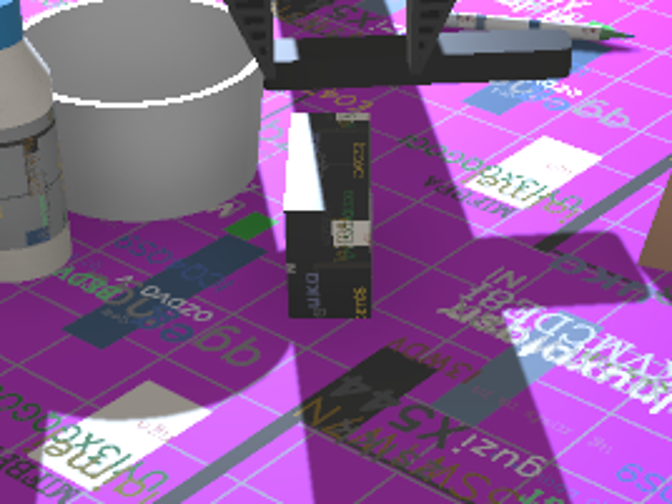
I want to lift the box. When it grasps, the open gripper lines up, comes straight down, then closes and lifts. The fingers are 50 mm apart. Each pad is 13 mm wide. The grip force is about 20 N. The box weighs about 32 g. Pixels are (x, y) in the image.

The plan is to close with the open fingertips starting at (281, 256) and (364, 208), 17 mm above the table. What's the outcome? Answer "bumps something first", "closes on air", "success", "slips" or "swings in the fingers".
bumps something first
